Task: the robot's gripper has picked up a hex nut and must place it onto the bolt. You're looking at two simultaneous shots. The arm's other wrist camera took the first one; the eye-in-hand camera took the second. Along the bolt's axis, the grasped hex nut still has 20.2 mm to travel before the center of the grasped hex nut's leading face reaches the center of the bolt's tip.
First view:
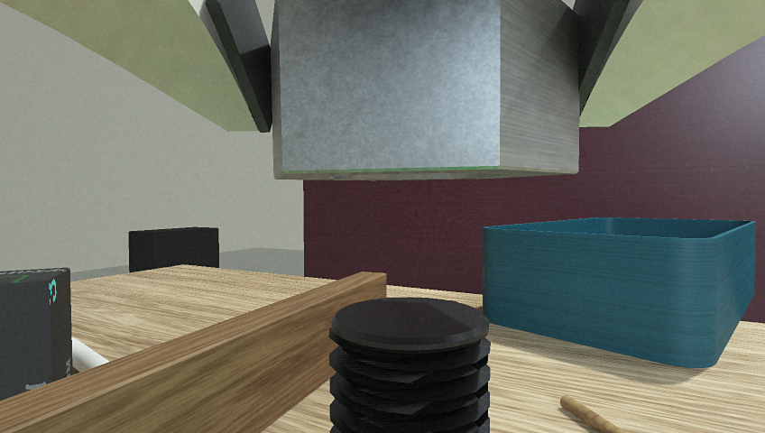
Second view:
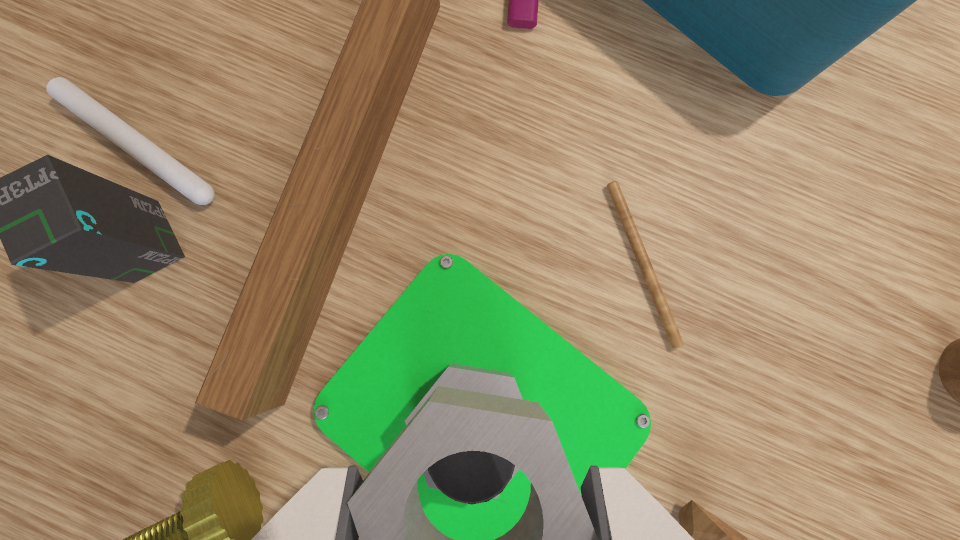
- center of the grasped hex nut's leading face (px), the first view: (414, 176)
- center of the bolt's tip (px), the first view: (409, 313)
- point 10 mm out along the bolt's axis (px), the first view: (409, 246)
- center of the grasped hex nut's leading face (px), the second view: (474, 483)
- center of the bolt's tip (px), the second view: (471, 457)
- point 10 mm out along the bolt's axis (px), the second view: (471, 468)
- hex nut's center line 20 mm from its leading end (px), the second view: (473, 522)
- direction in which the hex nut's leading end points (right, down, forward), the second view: [0.00, 0.11, 0.99]
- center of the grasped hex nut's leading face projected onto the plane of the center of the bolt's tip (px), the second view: (474, 459)
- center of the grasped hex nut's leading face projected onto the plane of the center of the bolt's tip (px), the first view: (414, 314)
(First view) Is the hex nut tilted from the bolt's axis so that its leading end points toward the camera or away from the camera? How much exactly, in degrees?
away, 2°
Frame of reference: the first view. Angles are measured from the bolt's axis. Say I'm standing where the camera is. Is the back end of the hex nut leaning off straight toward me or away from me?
Toward
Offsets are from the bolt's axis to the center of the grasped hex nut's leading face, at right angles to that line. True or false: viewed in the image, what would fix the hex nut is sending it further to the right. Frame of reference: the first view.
False
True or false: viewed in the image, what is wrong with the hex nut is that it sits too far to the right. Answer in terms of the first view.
True
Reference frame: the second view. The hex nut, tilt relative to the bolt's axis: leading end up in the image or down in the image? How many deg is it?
up, 2°
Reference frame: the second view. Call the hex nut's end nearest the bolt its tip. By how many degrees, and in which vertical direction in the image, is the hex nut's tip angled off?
2° up
